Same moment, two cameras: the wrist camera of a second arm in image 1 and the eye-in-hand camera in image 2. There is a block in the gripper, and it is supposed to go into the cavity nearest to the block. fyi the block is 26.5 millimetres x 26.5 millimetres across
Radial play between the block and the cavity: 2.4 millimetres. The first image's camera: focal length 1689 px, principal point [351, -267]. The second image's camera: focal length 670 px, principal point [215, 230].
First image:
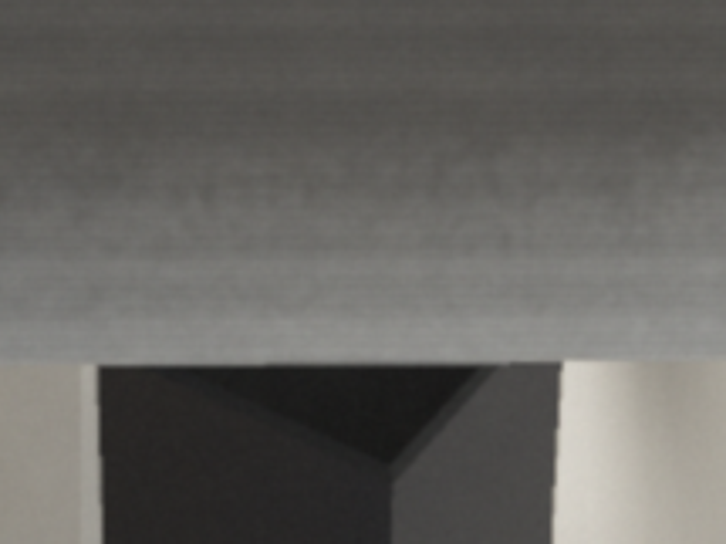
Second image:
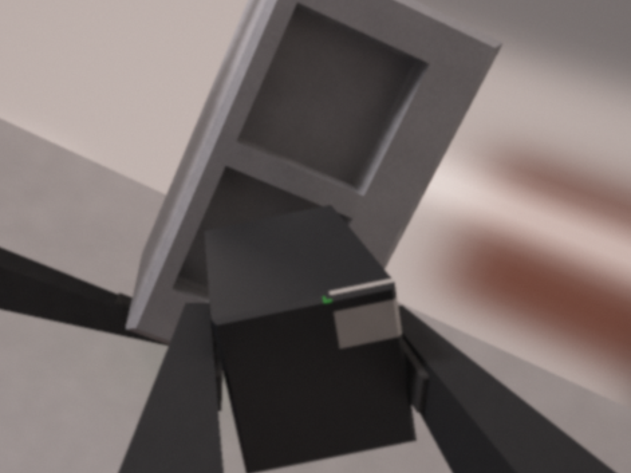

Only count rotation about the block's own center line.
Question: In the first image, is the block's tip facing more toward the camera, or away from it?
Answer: toward
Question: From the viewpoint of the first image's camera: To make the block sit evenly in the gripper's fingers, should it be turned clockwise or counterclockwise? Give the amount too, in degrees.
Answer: counterclockwise, 13°
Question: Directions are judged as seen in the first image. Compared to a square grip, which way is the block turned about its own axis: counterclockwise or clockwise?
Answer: clockwise
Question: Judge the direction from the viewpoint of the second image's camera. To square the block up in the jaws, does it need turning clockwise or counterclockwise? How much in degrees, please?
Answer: clockwise, 13°
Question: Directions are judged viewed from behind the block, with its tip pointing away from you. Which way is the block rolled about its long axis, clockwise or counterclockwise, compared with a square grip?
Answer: counterclockwise
